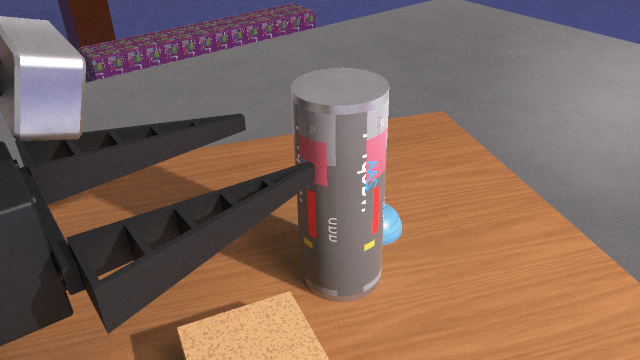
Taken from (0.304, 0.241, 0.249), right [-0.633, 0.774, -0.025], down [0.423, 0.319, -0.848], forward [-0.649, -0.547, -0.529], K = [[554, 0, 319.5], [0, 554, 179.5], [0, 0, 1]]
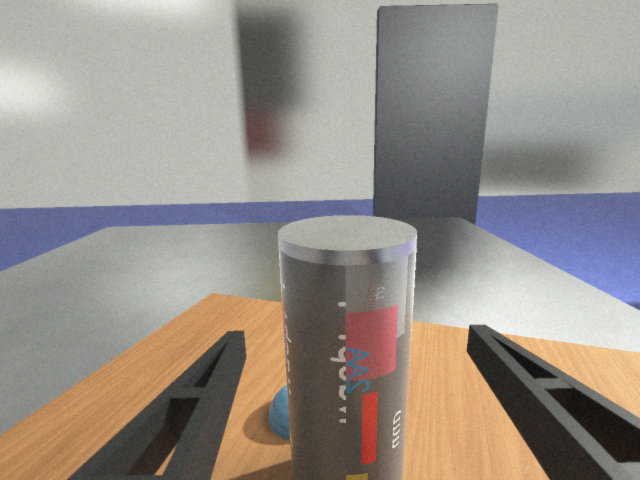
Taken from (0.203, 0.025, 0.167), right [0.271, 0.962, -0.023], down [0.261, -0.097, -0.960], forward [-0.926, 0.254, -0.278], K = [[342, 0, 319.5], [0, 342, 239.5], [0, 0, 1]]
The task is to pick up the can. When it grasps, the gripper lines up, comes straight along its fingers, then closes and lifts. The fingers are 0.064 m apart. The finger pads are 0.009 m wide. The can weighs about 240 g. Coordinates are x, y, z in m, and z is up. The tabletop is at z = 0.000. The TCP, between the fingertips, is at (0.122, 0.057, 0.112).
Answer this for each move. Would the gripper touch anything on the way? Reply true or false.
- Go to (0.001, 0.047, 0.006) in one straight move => true
